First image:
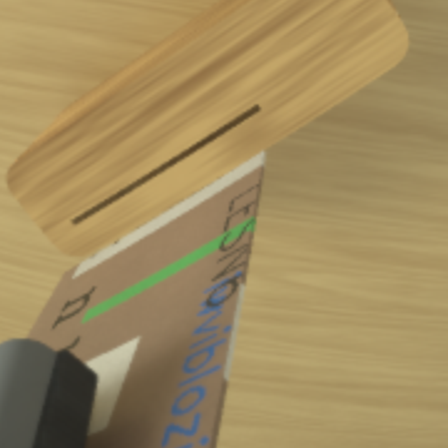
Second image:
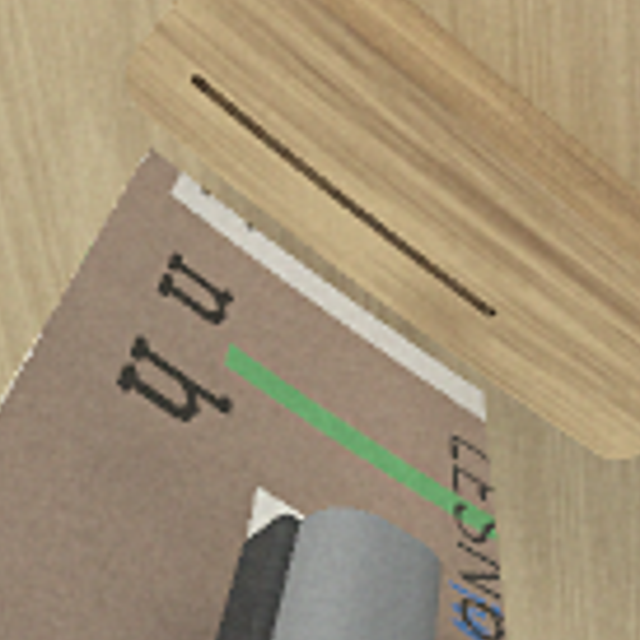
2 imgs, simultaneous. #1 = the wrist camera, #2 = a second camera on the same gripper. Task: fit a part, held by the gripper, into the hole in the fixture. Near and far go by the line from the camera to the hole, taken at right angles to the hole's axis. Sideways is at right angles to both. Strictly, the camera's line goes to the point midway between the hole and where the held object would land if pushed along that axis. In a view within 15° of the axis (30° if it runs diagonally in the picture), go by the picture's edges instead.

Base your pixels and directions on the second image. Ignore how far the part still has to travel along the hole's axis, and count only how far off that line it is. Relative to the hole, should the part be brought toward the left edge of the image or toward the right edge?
It should be brought toward the right edge.
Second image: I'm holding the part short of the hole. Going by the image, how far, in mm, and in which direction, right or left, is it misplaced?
2 mm, left
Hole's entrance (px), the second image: (347, 203)
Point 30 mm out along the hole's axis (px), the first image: (128, 235)
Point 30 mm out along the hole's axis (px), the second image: (331, 307)
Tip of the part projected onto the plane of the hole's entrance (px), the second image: (328, 226)
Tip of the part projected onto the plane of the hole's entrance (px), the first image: (173, 184)
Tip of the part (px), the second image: (318, 279)
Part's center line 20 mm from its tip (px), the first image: (137, 269)
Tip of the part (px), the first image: (159, 218)
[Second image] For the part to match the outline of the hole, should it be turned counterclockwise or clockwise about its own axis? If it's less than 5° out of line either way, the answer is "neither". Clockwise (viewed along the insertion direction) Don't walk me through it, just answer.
neither
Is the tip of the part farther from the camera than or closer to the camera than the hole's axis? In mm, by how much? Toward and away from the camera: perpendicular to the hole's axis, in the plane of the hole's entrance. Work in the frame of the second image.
4 mm farther
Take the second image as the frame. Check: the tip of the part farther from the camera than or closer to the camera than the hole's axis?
Farther
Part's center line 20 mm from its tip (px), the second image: (304, 361)
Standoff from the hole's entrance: 16 mm
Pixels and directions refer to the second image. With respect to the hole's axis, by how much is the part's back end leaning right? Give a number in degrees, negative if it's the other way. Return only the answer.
0
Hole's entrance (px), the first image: (160, 169)
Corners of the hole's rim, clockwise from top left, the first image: (72, 219), (254, 105), (258, 111), (76, 224)
